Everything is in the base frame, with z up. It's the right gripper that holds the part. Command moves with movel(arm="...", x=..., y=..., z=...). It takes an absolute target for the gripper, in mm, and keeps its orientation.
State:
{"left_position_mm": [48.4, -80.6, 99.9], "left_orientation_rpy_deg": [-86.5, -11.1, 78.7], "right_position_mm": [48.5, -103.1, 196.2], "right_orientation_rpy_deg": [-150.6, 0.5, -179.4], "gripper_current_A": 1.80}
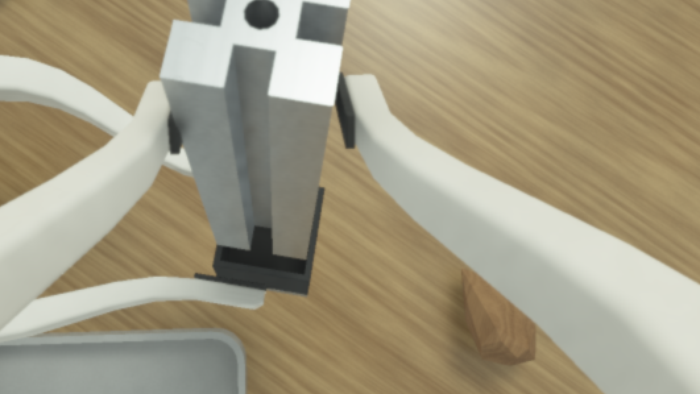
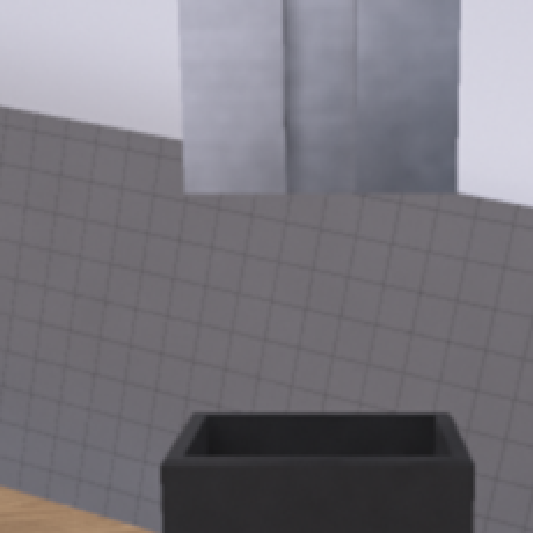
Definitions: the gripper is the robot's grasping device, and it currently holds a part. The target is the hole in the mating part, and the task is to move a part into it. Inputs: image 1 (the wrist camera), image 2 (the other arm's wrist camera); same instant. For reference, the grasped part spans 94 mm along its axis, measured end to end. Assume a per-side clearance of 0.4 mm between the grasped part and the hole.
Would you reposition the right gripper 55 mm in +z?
movel(arm="right", x=48.5, y=-103.1, z=251.2)
